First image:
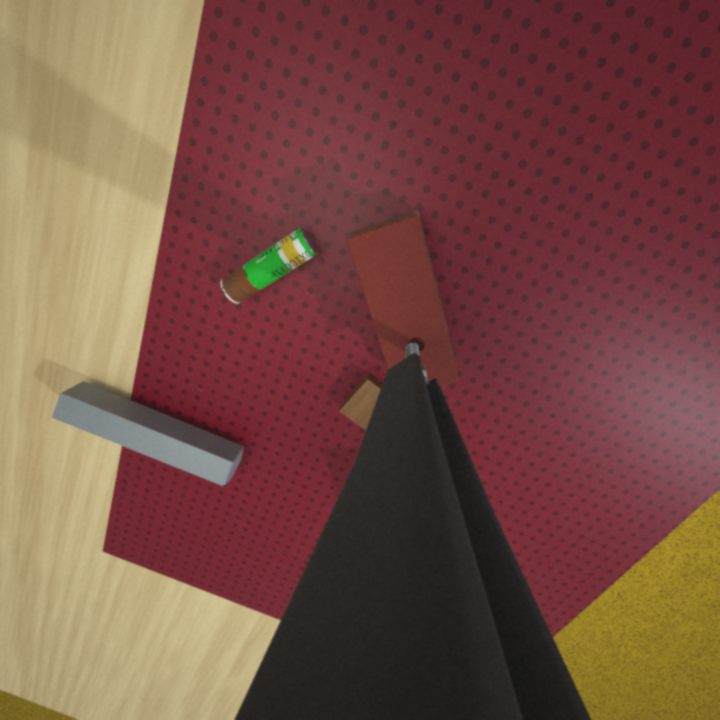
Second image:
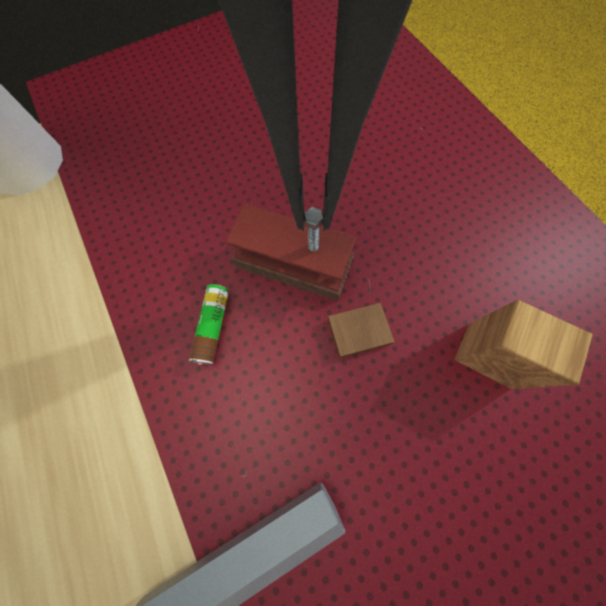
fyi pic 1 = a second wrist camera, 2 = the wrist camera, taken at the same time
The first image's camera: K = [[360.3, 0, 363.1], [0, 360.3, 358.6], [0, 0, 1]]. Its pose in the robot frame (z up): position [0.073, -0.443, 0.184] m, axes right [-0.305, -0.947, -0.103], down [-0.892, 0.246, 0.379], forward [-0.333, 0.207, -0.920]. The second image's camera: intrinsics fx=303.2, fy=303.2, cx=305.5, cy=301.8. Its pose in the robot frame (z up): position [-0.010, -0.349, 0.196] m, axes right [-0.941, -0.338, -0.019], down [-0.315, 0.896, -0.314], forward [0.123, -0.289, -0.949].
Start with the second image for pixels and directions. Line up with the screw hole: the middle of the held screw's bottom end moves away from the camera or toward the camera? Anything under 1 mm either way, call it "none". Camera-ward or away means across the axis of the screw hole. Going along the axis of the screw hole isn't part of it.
Away

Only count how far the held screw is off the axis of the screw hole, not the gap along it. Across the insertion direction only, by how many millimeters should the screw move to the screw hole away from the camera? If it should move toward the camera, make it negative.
+2.3 mm
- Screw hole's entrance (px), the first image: (416, 344)
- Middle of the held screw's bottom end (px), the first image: (412, 348)
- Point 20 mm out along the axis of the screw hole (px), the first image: (418, 362)
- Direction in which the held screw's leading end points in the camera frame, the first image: [0.10, -0.38, 0.92]
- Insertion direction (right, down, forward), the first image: [0.10, -0.38, 0.92]
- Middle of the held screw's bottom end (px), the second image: (313, 247)
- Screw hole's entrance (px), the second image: (313, 245)
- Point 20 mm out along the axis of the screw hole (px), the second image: (313, 226)
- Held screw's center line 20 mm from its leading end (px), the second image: (313, 228)
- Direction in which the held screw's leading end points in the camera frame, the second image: [0.02, 0.31, 0.95]
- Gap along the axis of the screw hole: 1.5 mm
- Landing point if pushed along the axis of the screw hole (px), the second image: (313, 248)
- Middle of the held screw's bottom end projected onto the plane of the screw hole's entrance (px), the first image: (412, 347)
